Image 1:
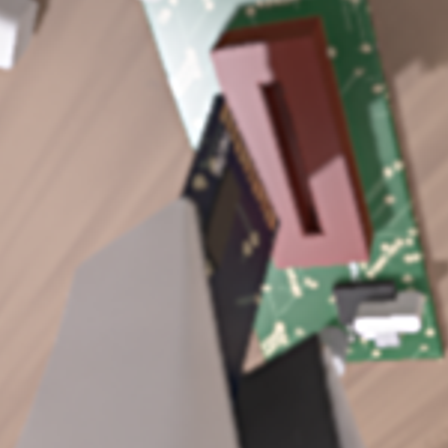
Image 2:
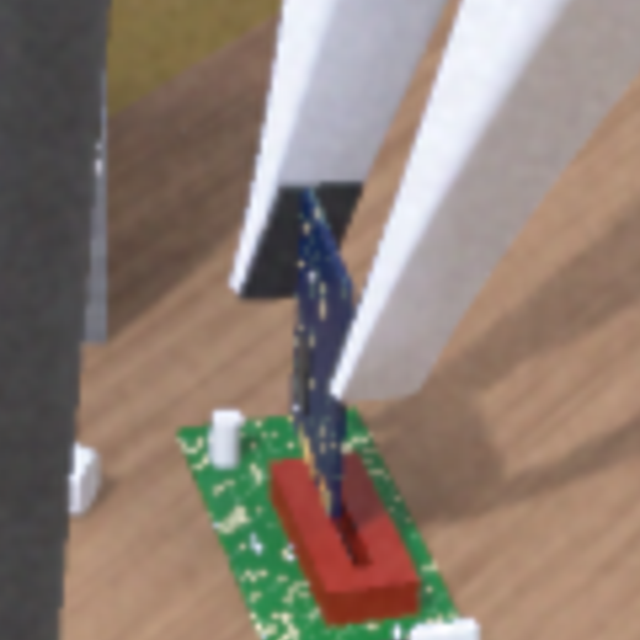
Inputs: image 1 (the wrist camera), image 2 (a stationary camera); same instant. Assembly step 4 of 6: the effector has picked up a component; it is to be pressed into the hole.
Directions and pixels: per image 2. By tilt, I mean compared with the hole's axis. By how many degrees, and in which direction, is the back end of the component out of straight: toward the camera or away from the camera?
10°, toward the camera
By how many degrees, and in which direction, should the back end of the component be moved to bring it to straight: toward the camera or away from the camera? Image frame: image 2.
10°, away from the camera
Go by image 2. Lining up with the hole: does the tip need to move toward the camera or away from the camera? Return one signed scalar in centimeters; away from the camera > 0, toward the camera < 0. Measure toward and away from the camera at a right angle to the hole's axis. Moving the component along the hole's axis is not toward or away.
-0.45
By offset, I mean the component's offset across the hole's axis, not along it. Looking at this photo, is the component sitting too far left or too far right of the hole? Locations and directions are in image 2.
It's sitting too far left.
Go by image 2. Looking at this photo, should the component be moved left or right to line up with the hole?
It should be moved right.
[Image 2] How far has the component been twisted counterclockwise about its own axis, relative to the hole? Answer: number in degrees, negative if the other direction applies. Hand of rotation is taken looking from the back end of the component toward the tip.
1
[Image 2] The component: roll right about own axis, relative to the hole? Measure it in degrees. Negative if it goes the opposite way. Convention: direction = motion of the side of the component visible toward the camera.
1
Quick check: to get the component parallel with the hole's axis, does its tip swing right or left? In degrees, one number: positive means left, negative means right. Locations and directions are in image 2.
-1
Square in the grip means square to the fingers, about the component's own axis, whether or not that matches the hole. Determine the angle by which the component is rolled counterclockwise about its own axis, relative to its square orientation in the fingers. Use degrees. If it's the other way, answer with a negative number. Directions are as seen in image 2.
-17
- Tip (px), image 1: (249, 160)
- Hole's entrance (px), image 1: (292, 162)
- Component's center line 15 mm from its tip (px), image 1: (228, 232)
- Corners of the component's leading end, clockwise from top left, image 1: (214, 92), (224, 91), (281, 221), (271, 222)
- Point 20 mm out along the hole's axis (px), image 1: (264, 239)
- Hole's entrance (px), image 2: (342, 519)
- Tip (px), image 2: (314, 468)
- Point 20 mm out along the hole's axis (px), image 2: (346, 421)
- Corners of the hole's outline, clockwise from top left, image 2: (312, 476), (331, 474), (373, 564), (354, 567)
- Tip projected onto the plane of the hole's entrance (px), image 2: (313, 504)
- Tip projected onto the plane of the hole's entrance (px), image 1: (260, 134)
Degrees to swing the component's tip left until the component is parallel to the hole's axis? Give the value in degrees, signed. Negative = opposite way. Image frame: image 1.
-4
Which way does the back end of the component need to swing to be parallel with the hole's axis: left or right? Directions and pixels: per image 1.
Left
